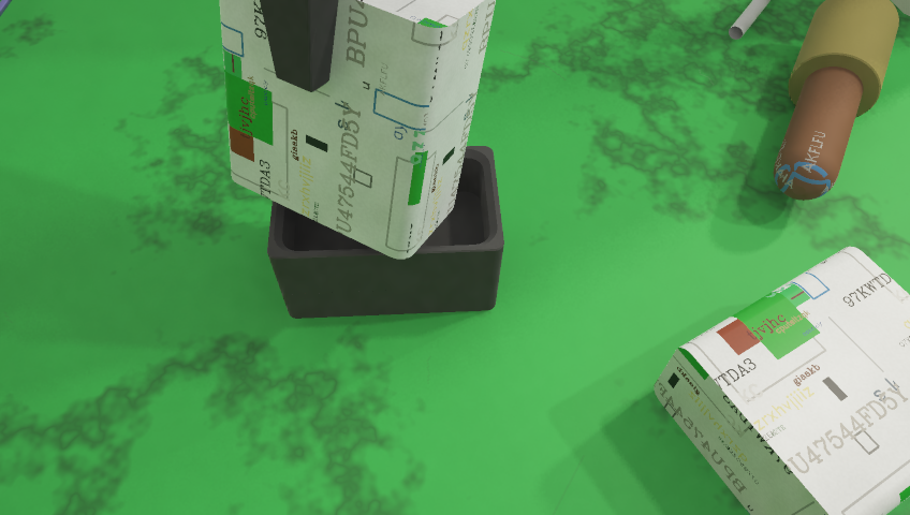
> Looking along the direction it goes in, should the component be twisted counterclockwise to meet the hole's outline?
Yes.

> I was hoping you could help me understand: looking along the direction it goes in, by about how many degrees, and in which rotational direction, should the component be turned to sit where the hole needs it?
31° counterclockwise

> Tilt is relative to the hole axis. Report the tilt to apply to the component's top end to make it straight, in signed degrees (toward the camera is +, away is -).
+12°

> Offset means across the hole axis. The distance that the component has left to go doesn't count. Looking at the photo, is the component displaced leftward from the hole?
Yes

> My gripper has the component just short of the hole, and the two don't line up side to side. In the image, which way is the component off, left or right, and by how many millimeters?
Left, 12.0 mm

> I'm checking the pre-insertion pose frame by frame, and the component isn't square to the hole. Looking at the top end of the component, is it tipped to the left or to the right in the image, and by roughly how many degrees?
To the right, about 10°

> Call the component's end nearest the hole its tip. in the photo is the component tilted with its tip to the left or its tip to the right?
left

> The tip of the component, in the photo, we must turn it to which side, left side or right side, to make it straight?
right
